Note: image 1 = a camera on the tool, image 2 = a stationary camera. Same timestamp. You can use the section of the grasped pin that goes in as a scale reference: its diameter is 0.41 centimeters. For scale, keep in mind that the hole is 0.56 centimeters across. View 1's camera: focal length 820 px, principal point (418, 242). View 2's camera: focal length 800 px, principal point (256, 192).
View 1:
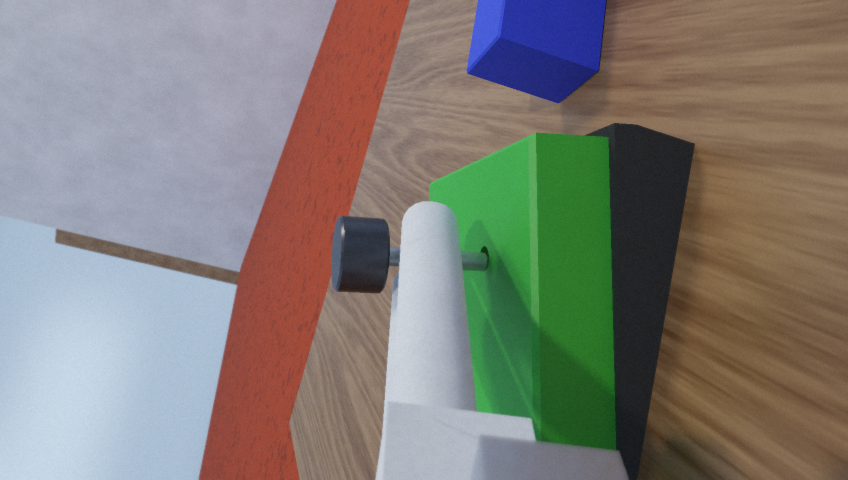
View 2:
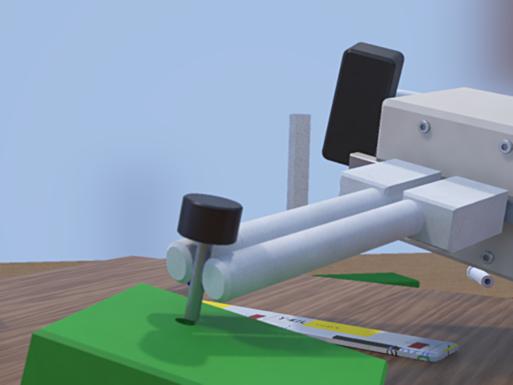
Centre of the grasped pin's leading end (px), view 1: (486, 262)
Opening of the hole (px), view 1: (484, 258)
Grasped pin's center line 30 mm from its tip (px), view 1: (351, 254)
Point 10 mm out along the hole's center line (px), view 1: (441, 258)
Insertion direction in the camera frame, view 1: [0.96, 0.02, 0.29]
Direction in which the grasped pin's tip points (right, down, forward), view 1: [0.97, 0.06, 0.23]
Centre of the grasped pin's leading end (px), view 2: (191, 320)
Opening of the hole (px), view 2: (185, 321)
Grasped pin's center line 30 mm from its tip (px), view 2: (211, 212)
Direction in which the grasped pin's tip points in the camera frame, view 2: [-0.19, 0.97, 0.16]
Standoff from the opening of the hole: 0 mm
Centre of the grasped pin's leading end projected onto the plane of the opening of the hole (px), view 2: (190, 321)
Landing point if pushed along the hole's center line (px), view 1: (487, 262)

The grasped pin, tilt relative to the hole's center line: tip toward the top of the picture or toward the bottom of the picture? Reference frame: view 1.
Down

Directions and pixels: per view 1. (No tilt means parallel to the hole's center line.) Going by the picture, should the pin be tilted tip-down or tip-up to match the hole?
tip-up

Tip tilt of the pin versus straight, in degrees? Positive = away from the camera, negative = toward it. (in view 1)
-4°

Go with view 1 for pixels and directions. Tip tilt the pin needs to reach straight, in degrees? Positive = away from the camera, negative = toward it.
+4°

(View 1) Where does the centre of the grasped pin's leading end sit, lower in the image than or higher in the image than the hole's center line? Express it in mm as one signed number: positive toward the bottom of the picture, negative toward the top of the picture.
1

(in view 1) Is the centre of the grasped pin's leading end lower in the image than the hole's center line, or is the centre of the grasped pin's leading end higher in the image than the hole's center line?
Lower

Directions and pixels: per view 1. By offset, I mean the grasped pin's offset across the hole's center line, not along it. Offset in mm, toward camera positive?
2 mm

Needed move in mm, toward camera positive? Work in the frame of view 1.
-2 mm
